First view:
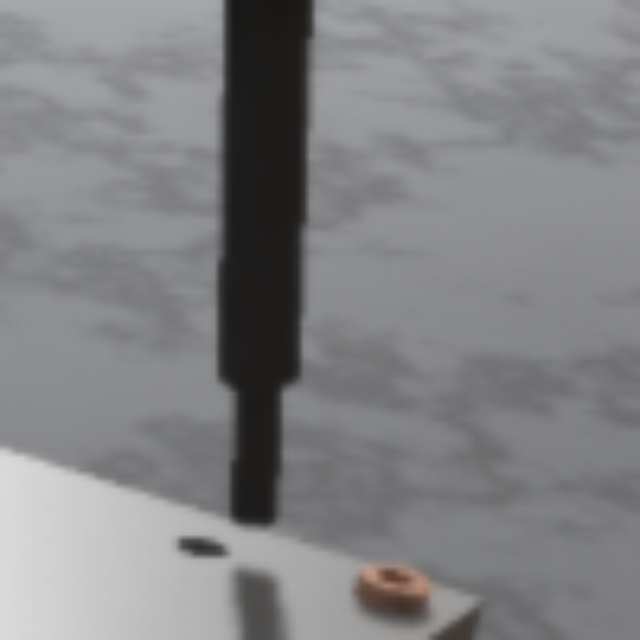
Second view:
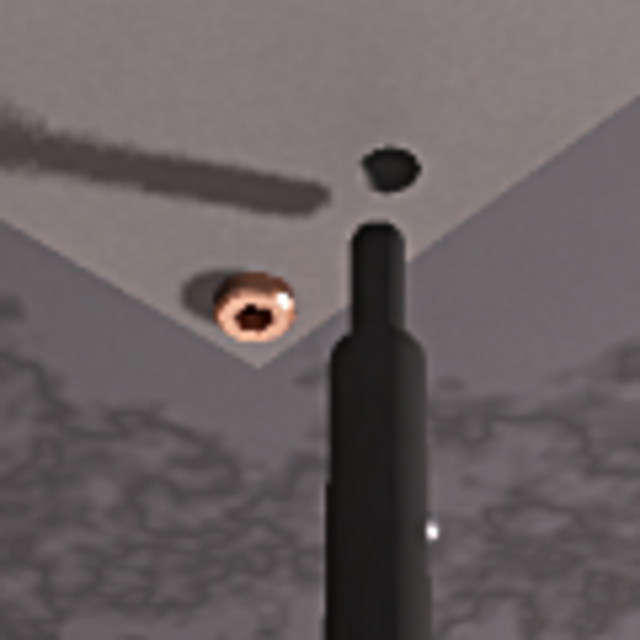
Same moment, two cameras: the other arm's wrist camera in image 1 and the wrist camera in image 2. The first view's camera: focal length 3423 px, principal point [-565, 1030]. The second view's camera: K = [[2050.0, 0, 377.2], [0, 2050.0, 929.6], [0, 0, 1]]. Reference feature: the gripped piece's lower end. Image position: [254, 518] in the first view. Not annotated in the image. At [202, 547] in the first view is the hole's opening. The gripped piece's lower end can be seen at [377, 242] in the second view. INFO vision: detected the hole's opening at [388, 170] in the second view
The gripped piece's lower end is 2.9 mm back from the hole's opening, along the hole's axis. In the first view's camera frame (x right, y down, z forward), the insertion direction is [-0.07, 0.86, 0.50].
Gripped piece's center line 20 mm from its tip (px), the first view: [260, 282]
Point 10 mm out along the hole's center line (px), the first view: [225, 429]
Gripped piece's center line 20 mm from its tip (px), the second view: [377, 445]
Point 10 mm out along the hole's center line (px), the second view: [398, 288]
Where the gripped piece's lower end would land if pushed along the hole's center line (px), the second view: [375, 208]
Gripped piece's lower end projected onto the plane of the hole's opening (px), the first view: [247, 552]
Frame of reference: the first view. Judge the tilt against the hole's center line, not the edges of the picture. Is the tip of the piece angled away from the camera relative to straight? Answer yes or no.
yes
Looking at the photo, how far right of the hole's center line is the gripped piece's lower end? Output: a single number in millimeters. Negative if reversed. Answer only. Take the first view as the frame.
+3.6
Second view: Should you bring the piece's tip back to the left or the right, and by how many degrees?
The left, 3°
